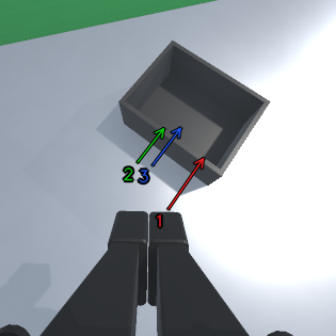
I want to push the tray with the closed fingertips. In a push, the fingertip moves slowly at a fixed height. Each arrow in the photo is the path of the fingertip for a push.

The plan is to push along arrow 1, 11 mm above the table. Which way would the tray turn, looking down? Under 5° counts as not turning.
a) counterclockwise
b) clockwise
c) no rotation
a
